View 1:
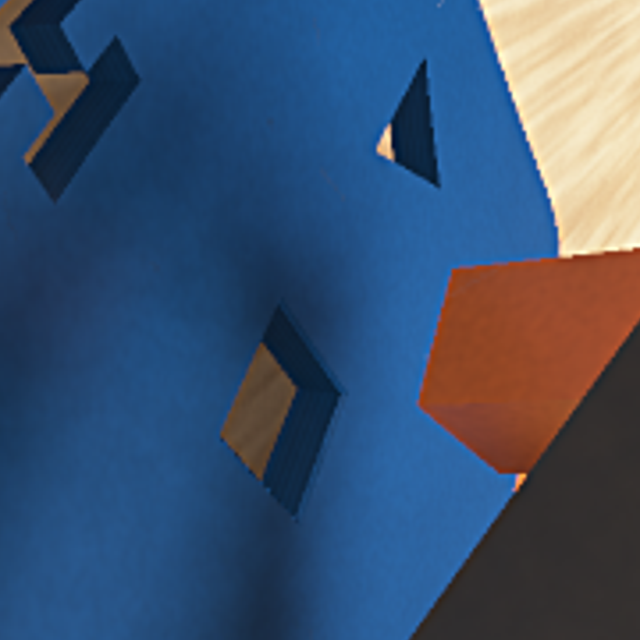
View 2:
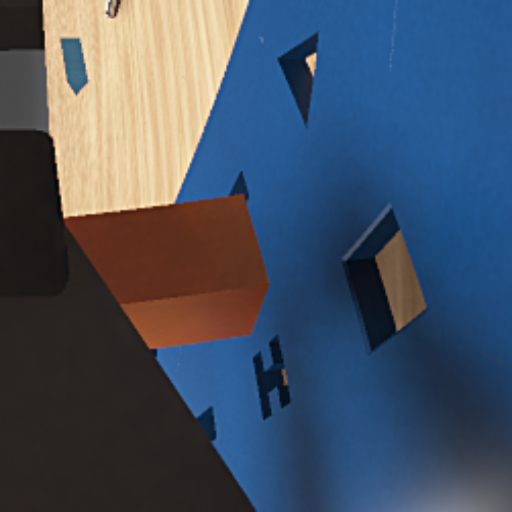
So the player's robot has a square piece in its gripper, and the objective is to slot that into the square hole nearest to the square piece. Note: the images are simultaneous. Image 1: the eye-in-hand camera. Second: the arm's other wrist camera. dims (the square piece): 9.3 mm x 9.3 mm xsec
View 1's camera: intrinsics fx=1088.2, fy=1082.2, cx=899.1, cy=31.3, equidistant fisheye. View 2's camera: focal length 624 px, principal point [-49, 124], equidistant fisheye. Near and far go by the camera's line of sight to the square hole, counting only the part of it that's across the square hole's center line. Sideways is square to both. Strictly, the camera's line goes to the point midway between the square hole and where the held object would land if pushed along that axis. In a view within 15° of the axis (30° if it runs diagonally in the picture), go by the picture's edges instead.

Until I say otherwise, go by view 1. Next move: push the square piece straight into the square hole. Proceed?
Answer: Not yet. Tilt the square piece's rear end 6 degrees down in the image and 8 degrees farther from the camera, pivoting on its leading end. Turn it 6 degrees clockwise, as seen from its rear end. Move the square piece 3.7 mm down in the image and 1.0 mm closer to the camera. Then guide it straight in.
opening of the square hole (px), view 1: [289, 413]
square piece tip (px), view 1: [475, 373]
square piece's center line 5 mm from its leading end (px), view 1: [546, 369]
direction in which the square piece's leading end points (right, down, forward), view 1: [-0.97, 0.17, 0.15]
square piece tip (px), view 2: [248, 266]
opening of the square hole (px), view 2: [380, 282]
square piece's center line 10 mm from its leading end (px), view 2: [140, 281]
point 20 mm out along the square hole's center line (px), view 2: [185, 304]
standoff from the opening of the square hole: 12.9 mm
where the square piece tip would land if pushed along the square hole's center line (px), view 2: [364, 254]
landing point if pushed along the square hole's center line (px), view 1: [300, 358]
